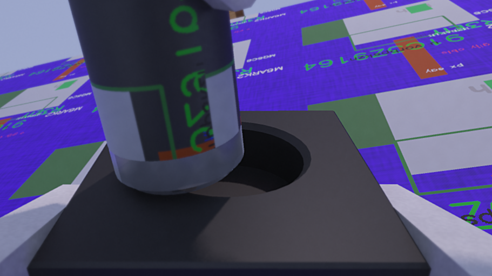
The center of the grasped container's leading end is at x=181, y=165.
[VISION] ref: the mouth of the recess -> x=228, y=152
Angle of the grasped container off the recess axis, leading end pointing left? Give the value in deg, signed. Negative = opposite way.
-6.1

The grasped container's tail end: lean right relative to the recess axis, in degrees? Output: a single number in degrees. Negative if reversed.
-6.1

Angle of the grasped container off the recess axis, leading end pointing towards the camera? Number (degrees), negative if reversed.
1.2

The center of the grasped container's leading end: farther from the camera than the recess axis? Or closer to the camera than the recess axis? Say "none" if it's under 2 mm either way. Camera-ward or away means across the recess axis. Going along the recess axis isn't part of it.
Closer
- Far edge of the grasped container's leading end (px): x=183, y=143
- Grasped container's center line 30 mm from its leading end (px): x=152, y=12
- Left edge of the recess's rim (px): x=153, y=155
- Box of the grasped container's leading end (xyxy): [128, 142, 234, 194]
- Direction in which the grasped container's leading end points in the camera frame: [0.11, 0.89, 0.44]
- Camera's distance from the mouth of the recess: 9.1 cm
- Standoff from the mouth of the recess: 1.3 mm
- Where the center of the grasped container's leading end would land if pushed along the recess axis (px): x=182, y=171
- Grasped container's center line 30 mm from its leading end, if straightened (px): x=171, y=11
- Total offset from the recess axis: 12.8 mm
